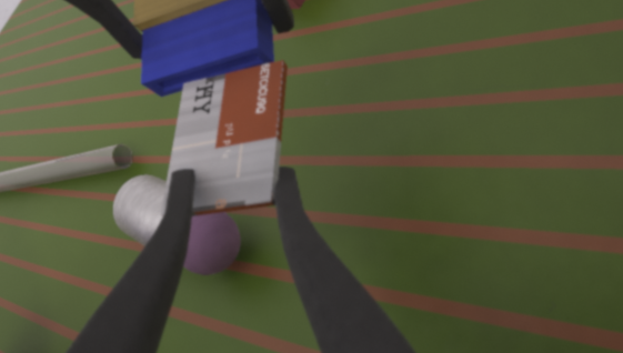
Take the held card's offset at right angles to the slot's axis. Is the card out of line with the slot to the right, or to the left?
right
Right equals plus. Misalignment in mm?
6.0 mm
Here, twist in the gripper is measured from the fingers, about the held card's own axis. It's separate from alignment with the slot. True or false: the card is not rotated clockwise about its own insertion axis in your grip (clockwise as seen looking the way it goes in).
True
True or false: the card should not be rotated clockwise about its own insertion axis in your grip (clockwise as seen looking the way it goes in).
False
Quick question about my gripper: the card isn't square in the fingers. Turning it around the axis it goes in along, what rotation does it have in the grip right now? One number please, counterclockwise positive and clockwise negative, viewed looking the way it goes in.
28°
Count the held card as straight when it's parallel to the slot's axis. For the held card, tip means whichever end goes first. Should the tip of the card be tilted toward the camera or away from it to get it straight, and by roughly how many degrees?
Toward the camera, 7°
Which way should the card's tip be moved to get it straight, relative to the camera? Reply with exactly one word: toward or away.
toward
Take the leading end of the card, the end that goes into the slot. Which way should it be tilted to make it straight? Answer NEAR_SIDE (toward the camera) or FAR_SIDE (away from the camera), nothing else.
NEAR_SIDE
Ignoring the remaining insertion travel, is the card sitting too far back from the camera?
No.
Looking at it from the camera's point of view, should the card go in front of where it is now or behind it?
behind
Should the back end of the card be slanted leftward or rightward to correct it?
It should be slanted rightward.
